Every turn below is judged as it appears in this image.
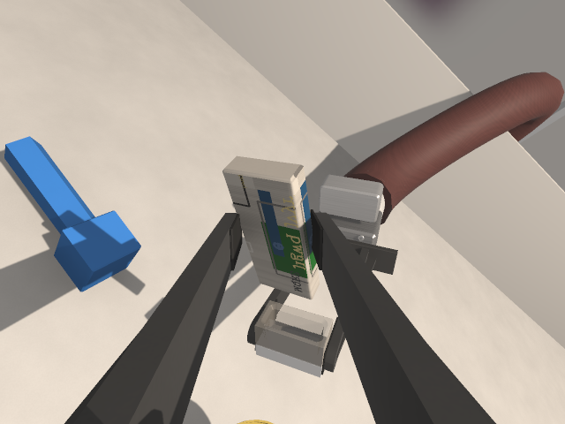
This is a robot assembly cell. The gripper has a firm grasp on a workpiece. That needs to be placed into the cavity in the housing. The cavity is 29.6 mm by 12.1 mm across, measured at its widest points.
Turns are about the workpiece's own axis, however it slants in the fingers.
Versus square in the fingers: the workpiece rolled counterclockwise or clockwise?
clockwise
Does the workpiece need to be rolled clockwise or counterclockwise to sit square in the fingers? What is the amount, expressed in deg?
counterclockwise, 27.3 degrees
